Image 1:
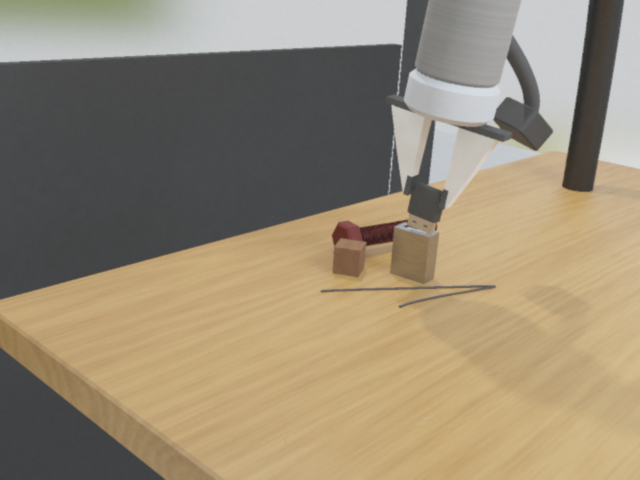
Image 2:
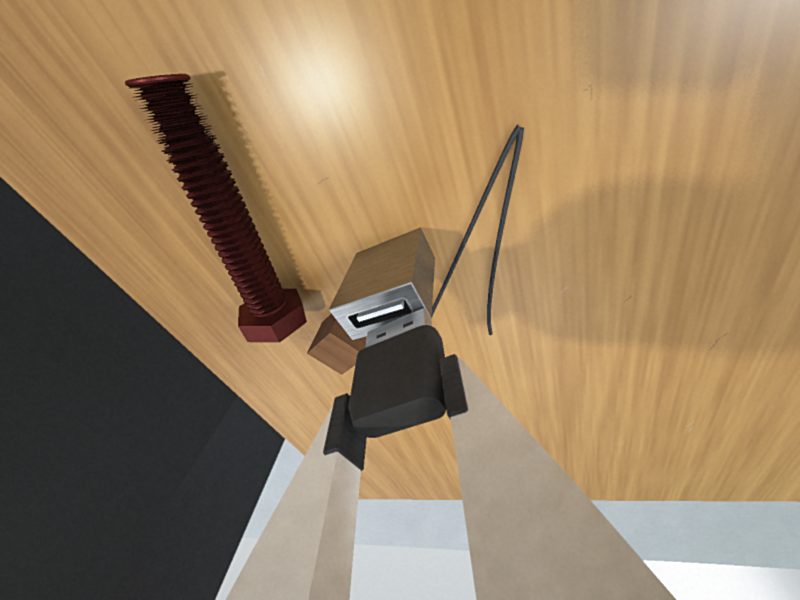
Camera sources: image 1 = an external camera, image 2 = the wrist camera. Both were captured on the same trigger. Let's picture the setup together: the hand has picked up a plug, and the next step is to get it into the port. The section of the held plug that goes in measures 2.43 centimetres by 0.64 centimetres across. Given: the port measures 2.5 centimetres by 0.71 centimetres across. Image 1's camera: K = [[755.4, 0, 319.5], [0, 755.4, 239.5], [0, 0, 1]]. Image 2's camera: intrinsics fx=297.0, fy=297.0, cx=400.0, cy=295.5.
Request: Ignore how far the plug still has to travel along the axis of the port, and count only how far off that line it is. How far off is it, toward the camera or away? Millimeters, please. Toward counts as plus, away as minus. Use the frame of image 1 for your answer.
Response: +7.7 mm

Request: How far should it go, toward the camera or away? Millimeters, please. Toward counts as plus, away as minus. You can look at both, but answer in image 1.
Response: -7.7 mm

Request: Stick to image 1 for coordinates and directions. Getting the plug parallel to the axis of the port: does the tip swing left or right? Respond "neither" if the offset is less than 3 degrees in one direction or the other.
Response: right

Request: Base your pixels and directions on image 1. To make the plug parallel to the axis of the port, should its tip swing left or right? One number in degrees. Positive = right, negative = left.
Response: +6.8

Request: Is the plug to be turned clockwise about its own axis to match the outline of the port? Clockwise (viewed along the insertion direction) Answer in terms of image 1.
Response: yes

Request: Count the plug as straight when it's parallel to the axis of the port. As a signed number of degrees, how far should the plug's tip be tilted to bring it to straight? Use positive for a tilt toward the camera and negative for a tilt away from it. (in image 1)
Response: +3.9°

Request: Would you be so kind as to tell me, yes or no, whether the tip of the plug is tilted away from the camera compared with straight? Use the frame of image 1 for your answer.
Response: Yes

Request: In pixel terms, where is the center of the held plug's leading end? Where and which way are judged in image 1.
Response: [420, 228]

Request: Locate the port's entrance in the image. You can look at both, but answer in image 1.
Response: [416, 229]

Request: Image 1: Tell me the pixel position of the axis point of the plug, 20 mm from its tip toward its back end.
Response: [425, 207]

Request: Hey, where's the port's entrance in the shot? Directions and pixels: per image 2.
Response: [378, 314]

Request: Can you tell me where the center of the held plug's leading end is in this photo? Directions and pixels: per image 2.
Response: [398, 325]

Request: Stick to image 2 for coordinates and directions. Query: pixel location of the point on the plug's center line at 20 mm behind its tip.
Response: [398, 366]

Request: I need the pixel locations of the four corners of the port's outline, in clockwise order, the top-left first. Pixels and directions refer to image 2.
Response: [346, 316], [404, 298], [412, 312], [356, 329]

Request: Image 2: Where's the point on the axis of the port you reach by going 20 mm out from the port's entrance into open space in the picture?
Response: [367, 354]

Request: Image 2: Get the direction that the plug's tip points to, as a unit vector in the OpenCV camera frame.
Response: [0.00, -0.56, 0.83]

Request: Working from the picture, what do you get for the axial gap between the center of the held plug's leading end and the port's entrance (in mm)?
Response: 3.1

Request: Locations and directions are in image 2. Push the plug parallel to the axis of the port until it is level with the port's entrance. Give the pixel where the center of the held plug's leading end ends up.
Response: [399, 320]

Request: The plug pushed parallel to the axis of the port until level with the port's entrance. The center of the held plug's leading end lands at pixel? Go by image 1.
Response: [419, 232]
